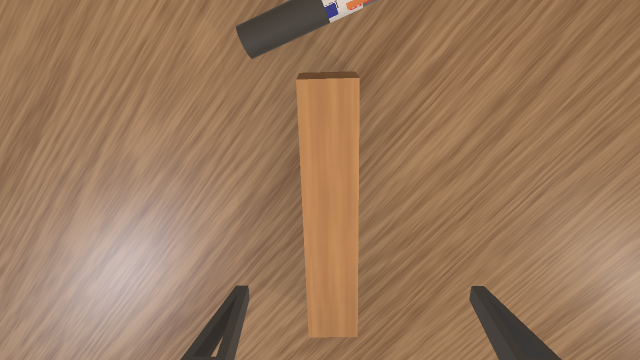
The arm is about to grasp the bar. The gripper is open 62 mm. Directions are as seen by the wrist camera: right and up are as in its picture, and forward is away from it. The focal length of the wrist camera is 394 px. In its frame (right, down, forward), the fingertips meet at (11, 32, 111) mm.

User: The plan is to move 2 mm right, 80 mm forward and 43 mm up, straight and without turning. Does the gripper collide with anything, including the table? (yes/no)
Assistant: no

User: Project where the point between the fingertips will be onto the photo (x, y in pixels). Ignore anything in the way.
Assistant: (347, 156)

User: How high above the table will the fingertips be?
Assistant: 21 mm

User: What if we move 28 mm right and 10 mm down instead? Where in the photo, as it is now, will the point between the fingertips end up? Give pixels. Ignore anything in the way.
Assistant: (458, 327)

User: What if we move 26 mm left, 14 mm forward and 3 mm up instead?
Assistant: (273, 268)

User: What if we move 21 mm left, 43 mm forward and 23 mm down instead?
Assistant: (295, 320)

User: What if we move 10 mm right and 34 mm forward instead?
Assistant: (376, 265)

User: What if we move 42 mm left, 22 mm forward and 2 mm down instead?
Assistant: (229, 280)

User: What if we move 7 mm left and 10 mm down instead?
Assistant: (335, 329)

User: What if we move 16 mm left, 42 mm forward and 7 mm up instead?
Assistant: (308, 242)

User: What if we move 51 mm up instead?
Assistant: (359, 111)
